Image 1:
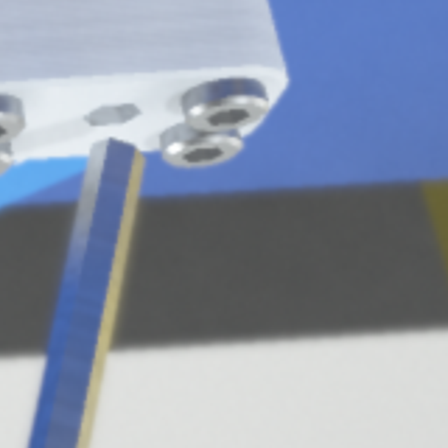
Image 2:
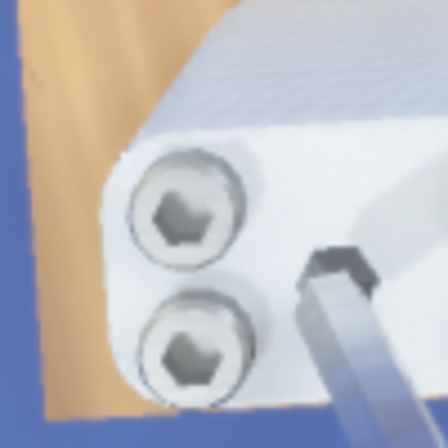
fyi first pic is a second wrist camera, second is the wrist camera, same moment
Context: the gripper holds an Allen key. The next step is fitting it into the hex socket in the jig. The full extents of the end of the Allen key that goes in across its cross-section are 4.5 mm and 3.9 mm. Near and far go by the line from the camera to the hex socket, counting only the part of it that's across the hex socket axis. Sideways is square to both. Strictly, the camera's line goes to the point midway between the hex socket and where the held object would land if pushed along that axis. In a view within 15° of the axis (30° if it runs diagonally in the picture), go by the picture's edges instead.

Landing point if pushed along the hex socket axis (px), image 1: (112, 115)
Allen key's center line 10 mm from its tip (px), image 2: (365, 379)
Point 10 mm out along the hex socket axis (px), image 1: (135, 232)
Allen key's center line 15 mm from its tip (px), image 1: (83, 323)
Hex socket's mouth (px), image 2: (337, 284)
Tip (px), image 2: (329, 304)
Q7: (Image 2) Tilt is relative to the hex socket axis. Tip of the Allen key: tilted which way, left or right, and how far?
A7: 20° to the left
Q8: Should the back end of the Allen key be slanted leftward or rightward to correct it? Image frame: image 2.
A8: It should be slanted leftward.
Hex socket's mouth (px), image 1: (112, 115)
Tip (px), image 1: (118, 148)
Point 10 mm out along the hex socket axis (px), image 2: (307, 360)
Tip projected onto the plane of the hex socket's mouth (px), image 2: (337, 283)
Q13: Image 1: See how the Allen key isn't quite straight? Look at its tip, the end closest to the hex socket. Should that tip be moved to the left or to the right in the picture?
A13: Left
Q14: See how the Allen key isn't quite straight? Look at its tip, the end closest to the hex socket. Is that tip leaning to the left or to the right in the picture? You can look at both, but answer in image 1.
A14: Right
